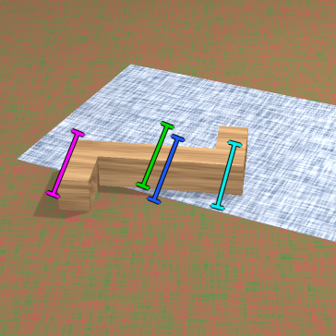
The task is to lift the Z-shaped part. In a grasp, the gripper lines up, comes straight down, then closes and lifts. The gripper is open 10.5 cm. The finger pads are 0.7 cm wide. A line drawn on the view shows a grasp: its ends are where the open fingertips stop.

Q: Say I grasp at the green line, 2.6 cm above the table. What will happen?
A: It's held firmly, and lifts cleanly.
